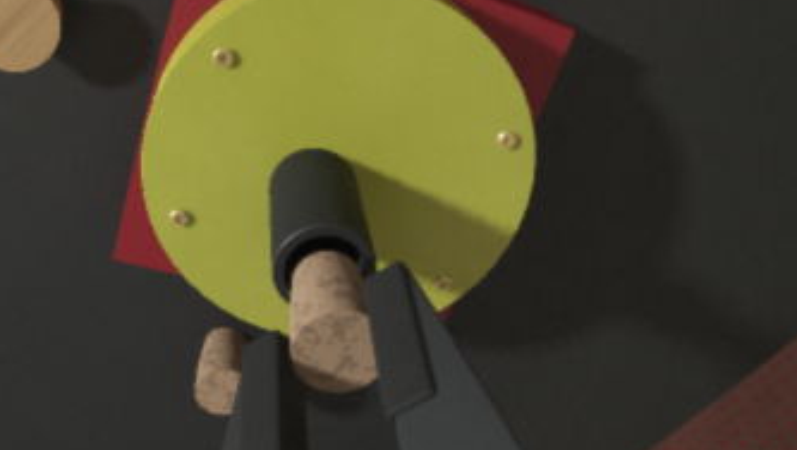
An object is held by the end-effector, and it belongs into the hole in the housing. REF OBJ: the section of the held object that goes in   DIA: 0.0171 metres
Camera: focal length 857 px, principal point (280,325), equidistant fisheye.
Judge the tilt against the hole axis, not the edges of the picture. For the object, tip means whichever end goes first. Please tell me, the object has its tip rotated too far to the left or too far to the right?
Too far to the left.
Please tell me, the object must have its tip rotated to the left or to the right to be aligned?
To the right.
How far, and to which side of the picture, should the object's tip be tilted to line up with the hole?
2° to the right
